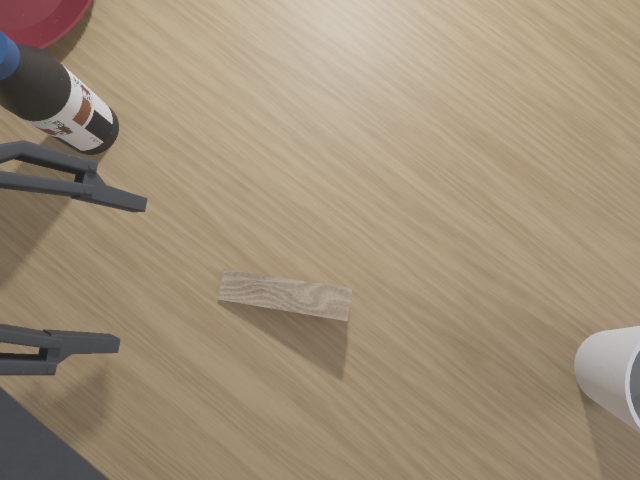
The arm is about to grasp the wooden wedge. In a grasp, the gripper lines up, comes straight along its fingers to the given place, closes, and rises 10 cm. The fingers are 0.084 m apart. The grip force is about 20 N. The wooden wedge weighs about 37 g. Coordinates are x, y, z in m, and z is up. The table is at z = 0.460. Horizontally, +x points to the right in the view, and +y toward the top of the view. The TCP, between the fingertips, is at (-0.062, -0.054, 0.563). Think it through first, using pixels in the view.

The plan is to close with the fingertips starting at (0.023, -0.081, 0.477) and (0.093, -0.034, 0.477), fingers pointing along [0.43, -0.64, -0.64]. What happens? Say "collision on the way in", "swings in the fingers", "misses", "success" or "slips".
Open fingertips: (266, 310) and (350, 254)
Their height above the table: 0.017 m
Way in: a finger hits the wooden wedge at (258, 297).
Answer: collision on the way in
